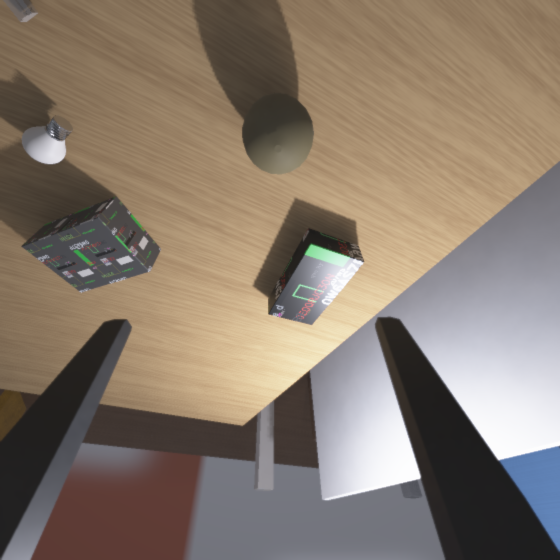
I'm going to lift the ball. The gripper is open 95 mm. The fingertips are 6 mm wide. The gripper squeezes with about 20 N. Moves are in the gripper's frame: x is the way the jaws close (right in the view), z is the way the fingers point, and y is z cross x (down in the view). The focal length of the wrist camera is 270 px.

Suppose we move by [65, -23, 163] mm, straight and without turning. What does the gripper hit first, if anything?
The ball

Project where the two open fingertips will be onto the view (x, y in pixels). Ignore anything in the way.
[287, 128] and [412, 127]
